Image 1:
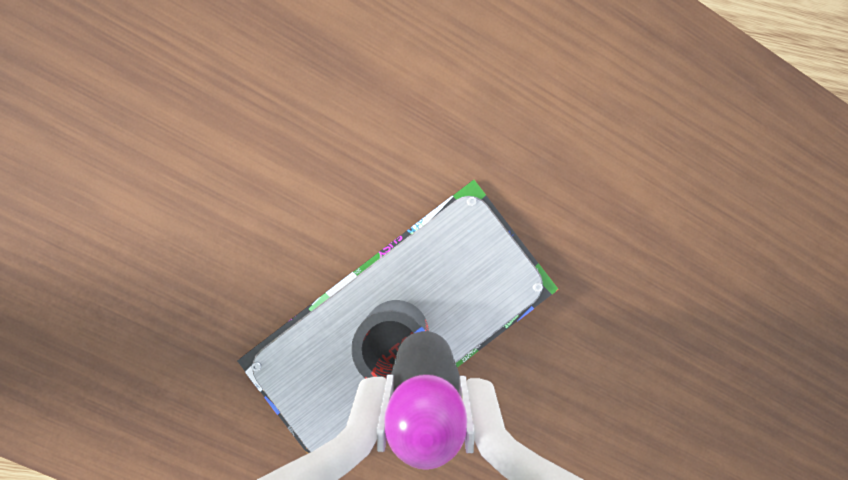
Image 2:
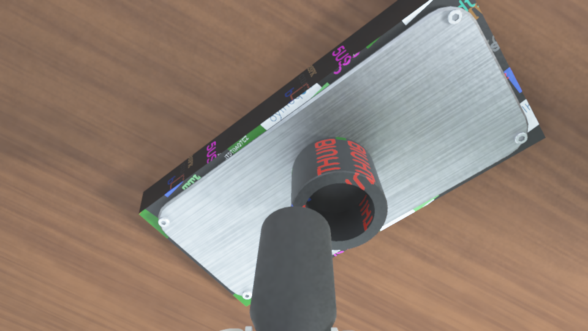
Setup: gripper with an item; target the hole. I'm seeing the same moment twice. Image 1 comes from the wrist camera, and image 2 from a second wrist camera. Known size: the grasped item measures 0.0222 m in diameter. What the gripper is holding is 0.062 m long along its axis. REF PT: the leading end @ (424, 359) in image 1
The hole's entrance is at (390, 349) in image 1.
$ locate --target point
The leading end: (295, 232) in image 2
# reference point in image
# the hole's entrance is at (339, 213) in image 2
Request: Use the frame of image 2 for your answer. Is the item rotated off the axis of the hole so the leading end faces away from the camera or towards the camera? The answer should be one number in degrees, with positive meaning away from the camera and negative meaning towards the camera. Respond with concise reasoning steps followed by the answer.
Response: If it were straight, the item would be seen about 38° from end-on
It's seen about 42° from end-on
Its back end leans 42 - 38 = 4° away from the camera, so its leading end points towards the camera
Answer: -4

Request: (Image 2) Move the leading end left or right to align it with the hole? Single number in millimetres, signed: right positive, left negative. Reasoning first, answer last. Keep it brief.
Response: Leading end at (295, 232), hole at (339, 213)
Gap along the axis ≈ 11.1 mm
Pushed straight in, it lands at (295, 212)
Its miss has a component of 43.2 px left
Scale that way ≈ 2.92 px/mm
Offset = 43.2 / 2.92 = 14.8 mm
Answer: 14.8

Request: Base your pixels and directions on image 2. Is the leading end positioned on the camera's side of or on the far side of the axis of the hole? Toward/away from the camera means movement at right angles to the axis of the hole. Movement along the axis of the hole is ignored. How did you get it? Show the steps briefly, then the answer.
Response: Image 2: leading end at (295, 232), hole at (339, 213)
Image 1: leading end at (424, 359), hole at (390, 349)
Let g be the gap along the axis, d the offset away from image 2's camera, and s the offset to the right in image 2
s ≈ -14.8 mm
In image 2 it looks 4.0 mm out along the axis: 0.59 g + 0.81 d + 0.07 s = 4.0
In image 1 it looks -1.0 mm out along the axis: 0.32 g - 0.86 d + 0.4 s = -1.0
Solving: g = 10.8 mm, d = -1.7 mm
Answer: camera's side
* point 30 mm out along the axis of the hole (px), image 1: (380, 377)
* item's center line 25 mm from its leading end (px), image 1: (425, 380)
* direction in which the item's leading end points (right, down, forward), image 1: [-0.02, 0.08, 1.00]
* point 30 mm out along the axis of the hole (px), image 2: (349, 276)
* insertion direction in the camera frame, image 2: [0.01, -0.48, 0.88]
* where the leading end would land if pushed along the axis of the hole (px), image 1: (425, 350)

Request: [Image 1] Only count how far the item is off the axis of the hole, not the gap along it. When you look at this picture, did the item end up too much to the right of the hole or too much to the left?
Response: right

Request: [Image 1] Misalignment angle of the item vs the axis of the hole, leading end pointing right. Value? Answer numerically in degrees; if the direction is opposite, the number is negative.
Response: 0
